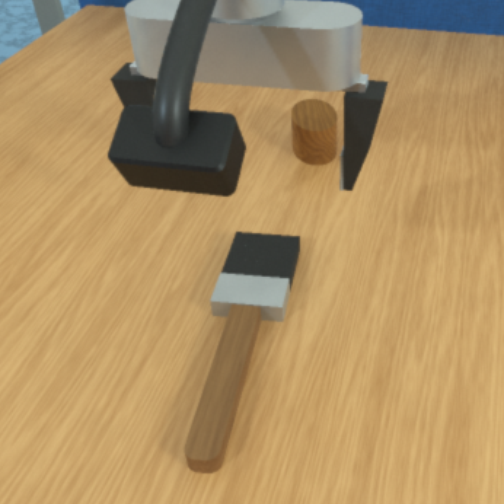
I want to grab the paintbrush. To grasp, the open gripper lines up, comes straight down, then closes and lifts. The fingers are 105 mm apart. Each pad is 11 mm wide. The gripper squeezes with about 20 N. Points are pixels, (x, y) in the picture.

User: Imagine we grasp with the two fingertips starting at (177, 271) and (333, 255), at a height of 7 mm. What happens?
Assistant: It's held firmly, and lifts cleanly.
